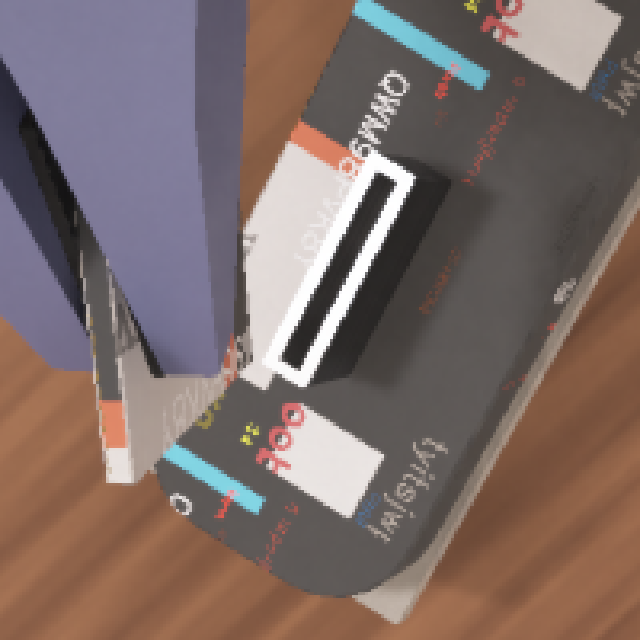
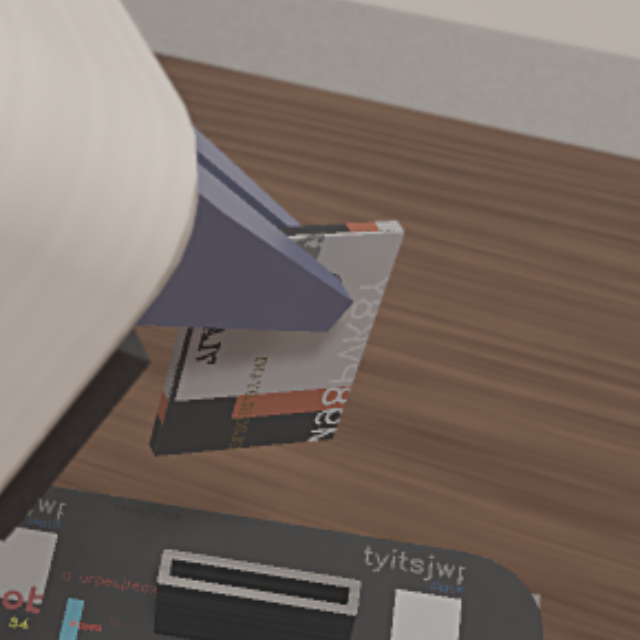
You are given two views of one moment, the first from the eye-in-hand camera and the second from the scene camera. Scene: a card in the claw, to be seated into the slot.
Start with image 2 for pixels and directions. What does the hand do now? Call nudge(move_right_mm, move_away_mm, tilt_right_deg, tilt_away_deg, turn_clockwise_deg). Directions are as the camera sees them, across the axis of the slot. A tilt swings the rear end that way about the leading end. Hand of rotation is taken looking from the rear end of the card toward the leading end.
nudge(4.8, -0.1, -7, -13, 27)
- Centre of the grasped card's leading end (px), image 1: (231,234)
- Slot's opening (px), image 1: (337,271)
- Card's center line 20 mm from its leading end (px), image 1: (158,289)
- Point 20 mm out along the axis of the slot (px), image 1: (260,276)
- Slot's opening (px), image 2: (259,581)
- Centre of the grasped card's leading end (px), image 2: (241,443)
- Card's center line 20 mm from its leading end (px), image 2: (280,315)
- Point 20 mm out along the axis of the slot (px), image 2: (272,499)
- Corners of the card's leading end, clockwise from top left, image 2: (148,446), (325,429), (332,440), (154,457)
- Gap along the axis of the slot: 31.0 mm
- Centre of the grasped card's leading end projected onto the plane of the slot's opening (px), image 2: (224,576)
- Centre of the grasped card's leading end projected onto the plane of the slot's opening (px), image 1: (356,234)
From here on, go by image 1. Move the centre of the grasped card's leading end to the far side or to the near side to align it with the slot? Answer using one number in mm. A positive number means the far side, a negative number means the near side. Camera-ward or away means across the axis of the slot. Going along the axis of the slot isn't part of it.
2.6
